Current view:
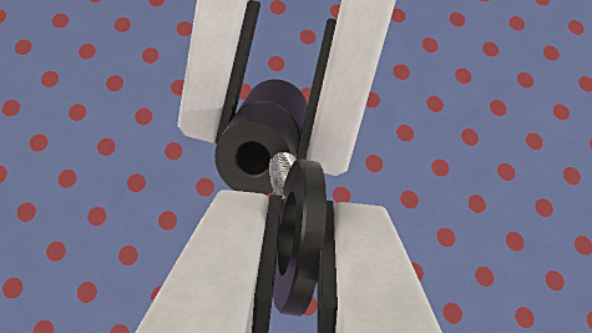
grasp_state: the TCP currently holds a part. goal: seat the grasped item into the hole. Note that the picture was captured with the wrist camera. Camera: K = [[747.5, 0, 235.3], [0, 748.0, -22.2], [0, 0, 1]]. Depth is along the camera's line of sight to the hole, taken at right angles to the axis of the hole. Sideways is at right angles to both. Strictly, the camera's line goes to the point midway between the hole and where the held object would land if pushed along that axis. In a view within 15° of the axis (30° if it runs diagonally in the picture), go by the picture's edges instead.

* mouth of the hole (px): [252, 159]
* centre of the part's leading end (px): [283, 165]
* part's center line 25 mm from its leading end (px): [305, 275]
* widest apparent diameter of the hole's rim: 34 px
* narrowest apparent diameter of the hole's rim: 32 px
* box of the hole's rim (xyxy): [235, 143, 269, 175]
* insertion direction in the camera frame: [0.19, -0.12, 0.97]
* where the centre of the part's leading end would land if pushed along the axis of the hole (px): [283, 163]
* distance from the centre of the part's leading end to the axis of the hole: 4.3 mm
